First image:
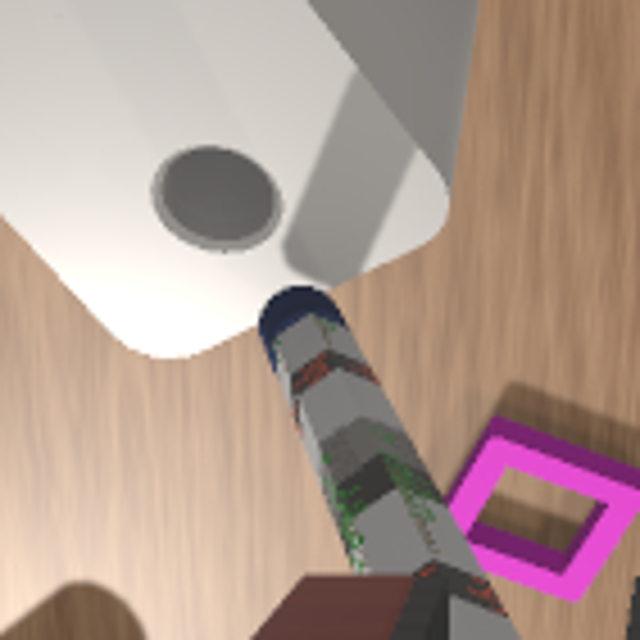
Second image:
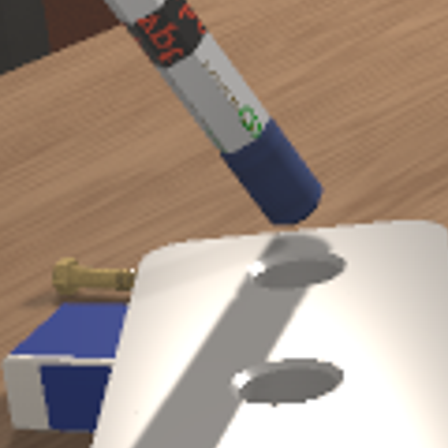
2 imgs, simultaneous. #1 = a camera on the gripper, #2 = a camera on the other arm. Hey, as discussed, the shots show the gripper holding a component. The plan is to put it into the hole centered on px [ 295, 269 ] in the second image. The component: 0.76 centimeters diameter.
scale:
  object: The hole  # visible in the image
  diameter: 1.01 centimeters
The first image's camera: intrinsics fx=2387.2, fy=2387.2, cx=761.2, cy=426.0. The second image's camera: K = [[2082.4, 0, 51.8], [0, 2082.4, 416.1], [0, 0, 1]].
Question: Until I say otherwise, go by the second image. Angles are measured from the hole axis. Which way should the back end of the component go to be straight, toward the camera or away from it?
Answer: Away from the camera, by 12°.

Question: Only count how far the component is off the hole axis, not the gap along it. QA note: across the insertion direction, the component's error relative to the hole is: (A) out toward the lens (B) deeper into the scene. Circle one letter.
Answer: B

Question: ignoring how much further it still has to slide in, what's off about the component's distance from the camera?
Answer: it's too far
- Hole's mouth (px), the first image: (217, 200)
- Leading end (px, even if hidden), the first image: (299, 323)
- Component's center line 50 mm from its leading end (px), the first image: (369, 471)
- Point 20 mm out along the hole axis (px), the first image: (179, 337)
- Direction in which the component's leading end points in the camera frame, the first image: [-0.28, -0.26, 0.92]
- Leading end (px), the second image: (299, 209)
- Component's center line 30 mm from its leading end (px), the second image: (162, 23)
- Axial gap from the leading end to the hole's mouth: 2 mm
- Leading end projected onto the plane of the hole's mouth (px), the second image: (301, 228)
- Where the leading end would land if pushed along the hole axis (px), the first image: (303, 306)
